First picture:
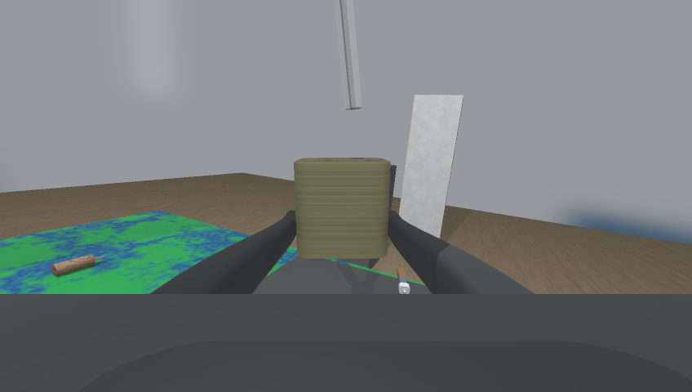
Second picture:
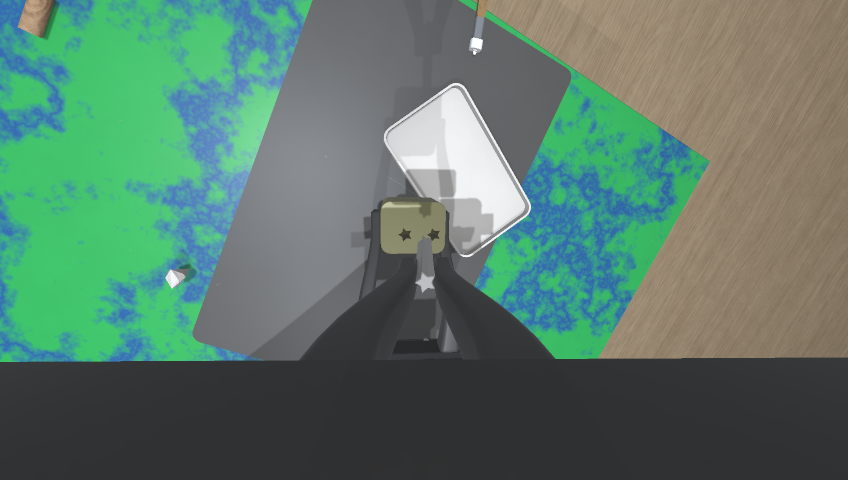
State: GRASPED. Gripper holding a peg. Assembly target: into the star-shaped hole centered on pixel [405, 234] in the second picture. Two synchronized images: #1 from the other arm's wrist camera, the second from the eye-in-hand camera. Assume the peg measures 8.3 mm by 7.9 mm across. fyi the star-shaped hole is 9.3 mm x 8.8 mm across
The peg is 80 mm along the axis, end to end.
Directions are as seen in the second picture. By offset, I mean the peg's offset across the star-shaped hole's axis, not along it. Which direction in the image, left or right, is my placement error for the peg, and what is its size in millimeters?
Right, 11.0 mm
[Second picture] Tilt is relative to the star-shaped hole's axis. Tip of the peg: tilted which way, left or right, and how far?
6° to the right
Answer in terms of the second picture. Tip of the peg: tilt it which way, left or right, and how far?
6° to the left
